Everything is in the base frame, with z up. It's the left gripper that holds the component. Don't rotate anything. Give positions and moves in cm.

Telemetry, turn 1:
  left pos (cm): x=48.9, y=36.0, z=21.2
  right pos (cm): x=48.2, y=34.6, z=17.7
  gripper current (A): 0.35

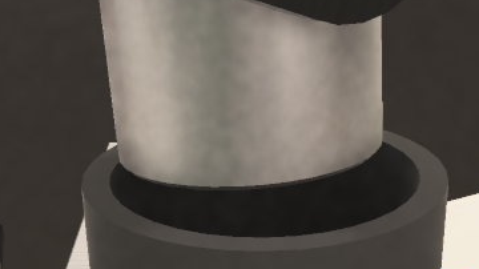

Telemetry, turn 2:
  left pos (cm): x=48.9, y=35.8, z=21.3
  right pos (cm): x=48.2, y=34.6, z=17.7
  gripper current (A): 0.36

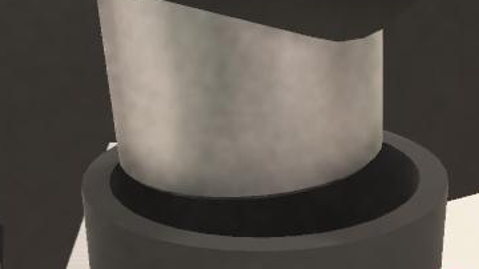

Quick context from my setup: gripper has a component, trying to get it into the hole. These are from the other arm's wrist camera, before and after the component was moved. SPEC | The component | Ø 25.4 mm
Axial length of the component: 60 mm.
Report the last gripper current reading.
0.36 A
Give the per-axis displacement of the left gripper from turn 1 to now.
x=0.0, y=-0.2, z=0.1
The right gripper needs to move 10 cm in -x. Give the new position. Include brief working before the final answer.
Now at x=48.2, y=34.6, z=17.7
Move by x=-10.0, y=0.0, z=0.0
x: 48.2 - 10.0 = 38.2
y: 34.6 + 0.0 = 34.6
z: 17.7 + 0.0 = 17.7
Final answer: x=38.2, y=34.6, z=17.7
